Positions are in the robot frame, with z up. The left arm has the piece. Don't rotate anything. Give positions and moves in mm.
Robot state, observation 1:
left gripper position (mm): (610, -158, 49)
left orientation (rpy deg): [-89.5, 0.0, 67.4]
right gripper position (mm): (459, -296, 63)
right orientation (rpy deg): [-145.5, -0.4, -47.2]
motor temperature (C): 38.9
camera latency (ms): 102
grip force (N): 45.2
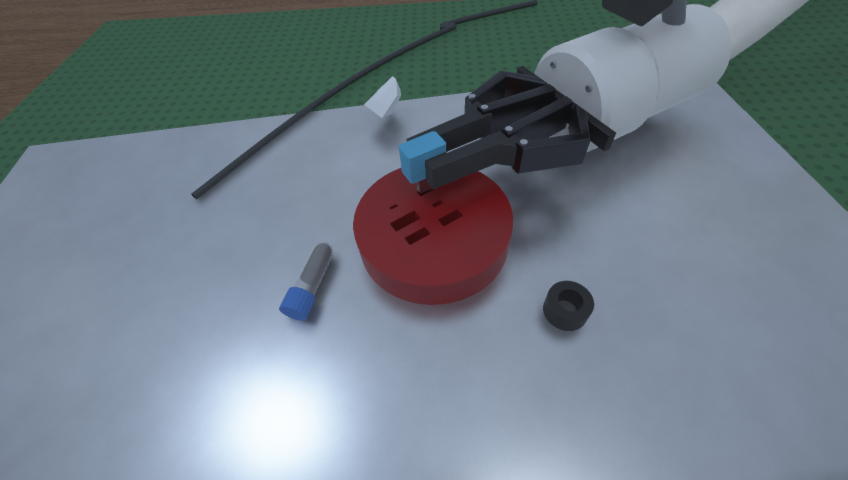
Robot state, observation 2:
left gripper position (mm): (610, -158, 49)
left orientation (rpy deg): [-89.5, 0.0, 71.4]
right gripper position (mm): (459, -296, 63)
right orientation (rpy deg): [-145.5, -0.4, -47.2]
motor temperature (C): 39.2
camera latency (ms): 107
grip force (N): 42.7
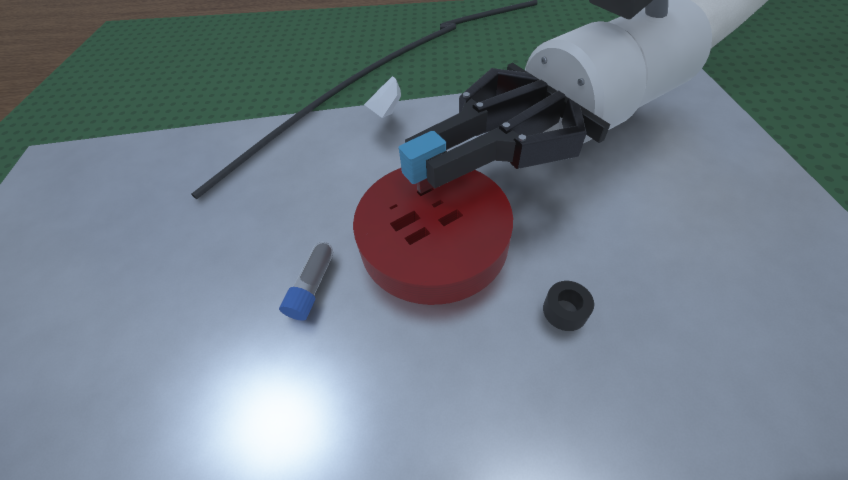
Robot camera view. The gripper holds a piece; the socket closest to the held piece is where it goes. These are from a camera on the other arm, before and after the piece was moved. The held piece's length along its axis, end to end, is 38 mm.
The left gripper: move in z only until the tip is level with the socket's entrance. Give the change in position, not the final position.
(0, 0, -2)

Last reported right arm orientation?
[-145.5, -0.4, -47.2]
